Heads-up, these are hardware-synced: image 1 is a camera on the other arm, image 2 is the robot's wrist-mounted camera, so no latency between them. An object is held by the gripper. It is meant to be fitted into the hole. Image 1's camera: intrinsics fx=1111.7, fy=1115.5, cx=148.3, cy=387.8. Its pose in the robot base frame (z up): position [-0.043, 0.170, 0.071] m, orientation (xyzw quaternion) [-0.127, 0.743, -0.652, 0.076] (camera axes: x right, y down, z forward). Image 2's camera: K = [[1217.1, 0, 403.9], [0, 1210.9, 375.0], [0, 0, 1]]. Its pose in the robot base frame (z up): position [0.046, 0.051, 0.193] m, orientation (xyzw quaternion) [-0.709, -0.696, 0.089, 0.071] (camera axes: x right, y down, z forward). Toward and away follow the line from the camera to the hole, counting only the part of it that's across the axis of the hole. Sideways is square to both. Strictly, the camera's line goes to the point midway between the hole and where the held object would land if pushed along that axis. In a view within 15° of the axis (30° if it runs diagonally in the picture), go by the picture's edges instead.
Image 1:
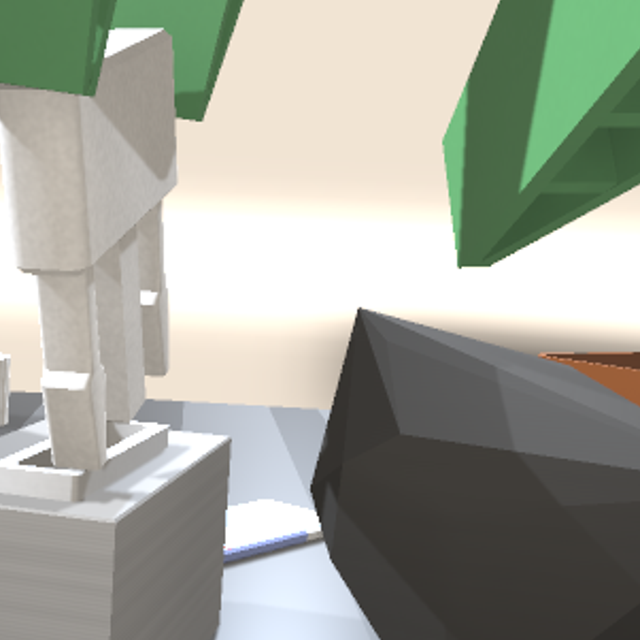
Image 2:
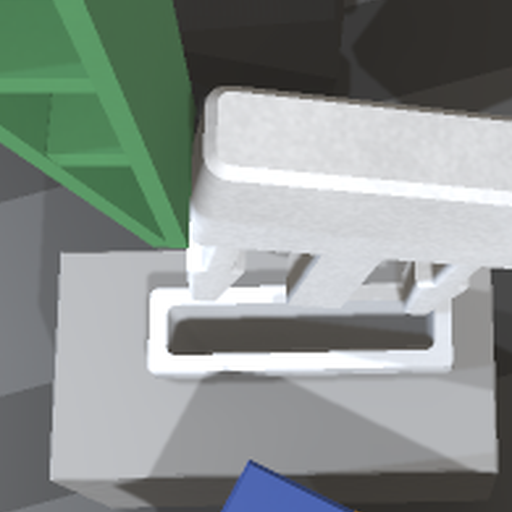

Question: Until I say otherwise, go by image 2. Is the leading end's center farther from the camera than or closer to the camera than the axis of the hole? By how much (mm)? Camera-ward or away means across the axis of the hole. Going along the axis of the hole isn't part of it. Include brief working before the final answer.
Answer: Image 2: leading end at (312, 285), hole at (300, 327)
Image 1: leading end at (116, 412), hole at (89, 443)
Let g be the gap along the axis, d the offset away from image 2's camera, and s the offset to the right in image 2
s ≈ 3.4 mm
In image 2 it looks 4.3 mm out along the axis: 0.29 g + 0.96 d - 0.04 s = 4.3
In image 1 it looks 4.1 mm out along the axis: 0.98 g - 0.19 s = 4.1
Solving: g = 4.8 mm, d = 3.2 mm
Answer: 3.2 mm farther

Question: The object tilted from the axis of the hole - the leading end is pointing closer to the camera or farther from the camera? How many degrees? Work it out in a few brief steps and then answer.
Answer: Leading end at (312, 285)
30 mm back along its center line: (373, 202)
If it were straight, that would be at (282, 197)
The difference has a component of 31.4 px closer to the camera
At about 9.22 px/mm, that's 31.4 / 9.22 = 3.4 mm
Its back end leans asin(3.4 / 30) = 7° that way, so its leading end points farther from the camera
Answer: 7° farther

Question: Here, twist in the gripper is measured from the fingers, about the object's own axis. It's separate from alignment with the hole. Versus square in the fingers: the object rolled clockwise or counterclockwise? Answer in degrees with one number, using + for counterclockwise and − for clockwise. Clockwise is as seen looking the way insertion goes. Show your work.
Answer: Across its leading end, its midline runs from (190, 276) to (428, 292)
Square in the fingers, that would run from (190, 276) to (428, 293)
So it's rolled about 0°
Answer: 0

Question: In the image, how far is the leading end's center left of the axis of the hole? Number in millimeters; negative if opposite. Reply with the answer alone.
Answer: -3.4

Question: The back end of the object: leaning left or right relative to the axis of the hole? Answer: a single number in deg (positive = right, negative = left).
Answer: 16

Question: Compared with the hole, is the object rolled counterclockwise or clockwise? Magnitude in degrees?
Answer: 0°

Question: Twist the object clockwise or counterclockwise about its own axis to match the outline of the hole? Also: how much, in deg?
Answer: 0°
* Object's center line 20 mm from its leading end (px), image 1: (106, 263)
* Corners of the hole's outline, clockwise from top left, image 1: (13, 464), (107, 421), (151, 426), (66, 470)
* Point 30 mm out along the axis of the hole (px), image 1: (100, 212)
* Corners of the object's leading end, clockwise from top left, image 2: (191, 253), (427, 270), (428, 315), (189, 300)
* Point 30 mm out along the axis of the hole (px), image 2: (267, 251)
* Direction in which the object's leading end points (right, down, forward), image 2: [-0.28, 0.21, 0.94]
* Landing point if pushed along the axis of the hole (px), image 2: (316, 296)
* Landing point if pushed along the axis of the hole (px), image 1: (114, 449)
